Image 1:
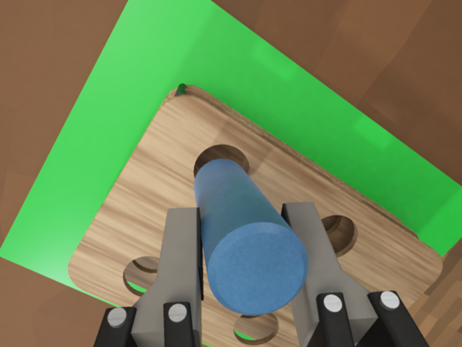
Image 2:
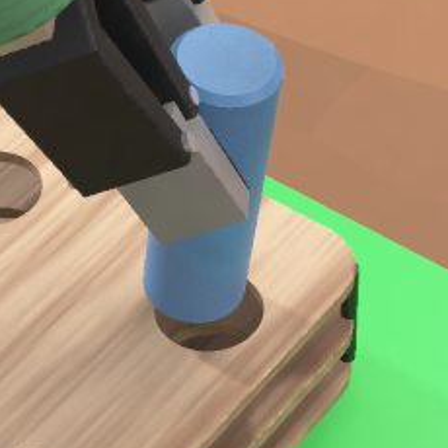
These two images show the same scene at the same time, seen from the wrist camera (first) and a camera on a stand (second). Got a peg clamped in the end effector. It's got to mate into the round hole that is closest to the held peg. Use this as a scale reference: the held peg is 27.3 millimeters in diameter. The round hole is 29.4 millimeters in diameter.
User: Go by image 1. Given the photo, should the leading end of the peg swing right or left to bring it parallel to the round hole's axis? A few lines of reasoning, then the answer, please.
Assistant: Leading end at [220, 184]
50 mm back along its center line: [237, 221]
If it were straight, that would be at [229, 237]
The difference has a component of 10.0 px right
At about 2.74 px/mm, that's 10.0 / 2.74 = 3.6 mm
Its tail end leans asin(3.6 / 50) = 4° that way, so its leading end points left
Answer: Right
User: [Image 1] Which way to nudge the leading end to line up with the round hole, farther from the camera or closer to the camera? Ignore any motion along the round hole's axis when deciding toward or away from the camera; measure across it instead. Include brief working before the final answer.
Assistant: Image 1: leading end at [220, 184], round hole at [221, 171]
Image 2: leading end at [193, 286], round hole at [209, 309]
Let g be the gap along the axis, d the offset away from image 1's camera, and s the offset to the right in image 1
s ≈ -1.7 mm
In image 1 it looks 6.4 mm out along the axis: 0.36 g + 0.93 d + 0.01 s = 6.4
In image 2 it looks 6.2 mm out along the axis: 0.65 g - 0.06 d - 0.75 s = 6.2
Solving: g = 7.9 mm, d = 3.8 mm
Answer: Closer
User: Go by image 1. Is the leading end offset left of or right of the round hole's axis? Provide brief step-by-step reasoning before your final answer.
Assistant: Leading end at [220, 184], round hole at [221, 171]
Gap along the axis ≈ 7.9 mm
Pushed straight in, it lands at [219, 178]
Its miss has a component of 3.3 px left
Scale that way ≈ 1.91 px/mm
Offset = 3.3 / 1.91 = 1.7 mm
Answer: Left
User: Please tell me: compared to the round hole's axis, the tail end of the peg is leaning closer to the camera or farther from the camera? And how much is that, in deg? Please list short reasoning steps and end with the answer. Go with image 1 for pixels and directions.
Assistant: If it were straight, the peg would be seen about 23° from end-on
It's seen about 17° from end-on
Its tail end leans 23 - 17 = 6° closer to the camera, so its leading end points farther from the camera
Answer: Closer, 6 degrees
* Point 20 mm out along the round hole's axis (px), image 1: [224, 186]
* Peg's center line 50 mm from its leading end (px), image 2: [211, 162]
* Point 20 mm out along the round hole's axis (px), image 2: [207, 259]
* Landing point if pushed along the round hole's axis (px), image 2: [194, 305]
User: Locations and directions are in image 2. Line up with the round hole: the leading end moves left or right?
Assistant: Right
